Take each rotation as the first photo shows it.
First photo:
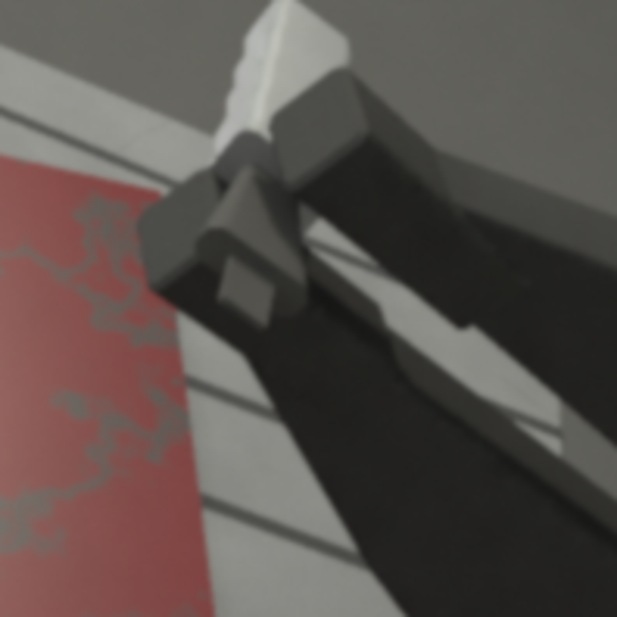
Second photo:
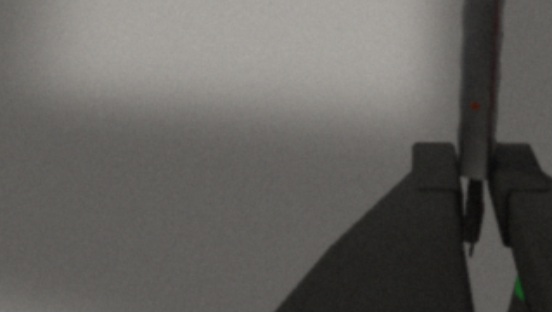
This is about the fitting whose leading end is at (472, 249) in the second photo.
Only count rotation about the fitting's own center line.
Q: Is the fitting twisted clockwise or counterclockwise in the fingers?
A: counterclockwise
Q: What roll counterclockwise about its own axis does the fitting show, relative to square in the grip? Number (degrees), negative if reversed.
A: 13
